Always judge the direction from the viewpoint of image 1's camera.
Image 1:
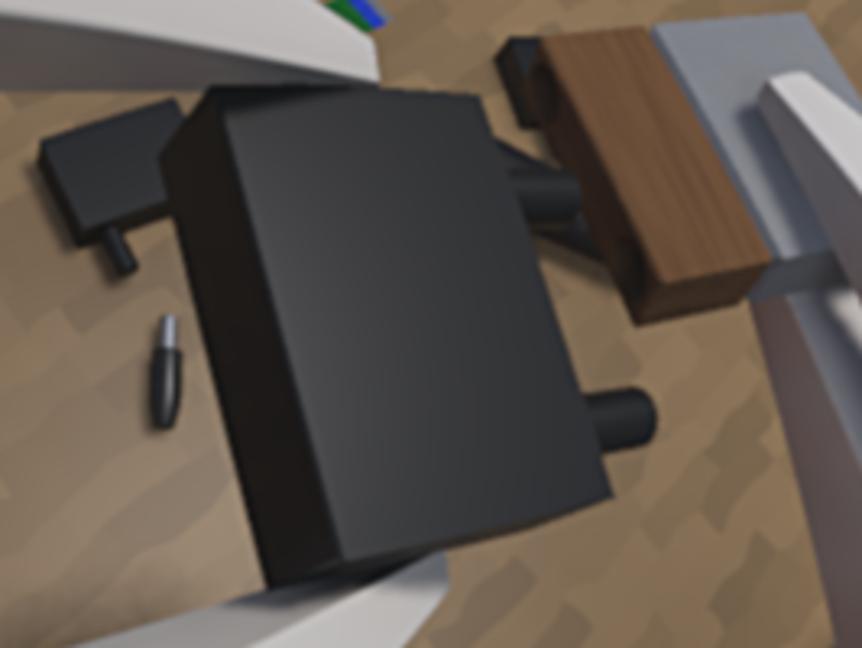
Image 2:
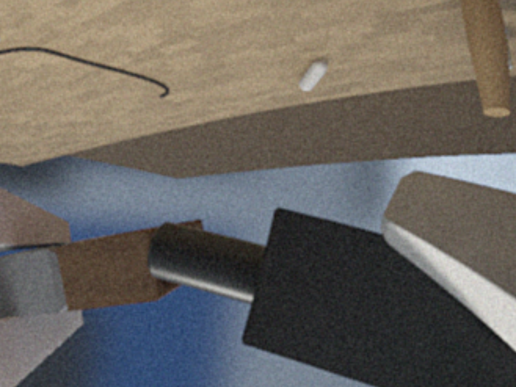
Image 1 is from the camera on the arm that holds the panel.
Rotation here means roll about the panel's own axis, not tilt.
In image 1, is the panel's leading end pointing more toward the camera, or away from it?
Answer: Away

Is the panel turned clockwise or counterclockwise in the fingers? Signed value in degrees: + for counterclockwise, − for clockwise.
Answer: 17.7

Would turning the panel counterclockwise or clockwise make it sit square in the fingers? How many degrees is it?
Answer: Clockwise, 17.7°
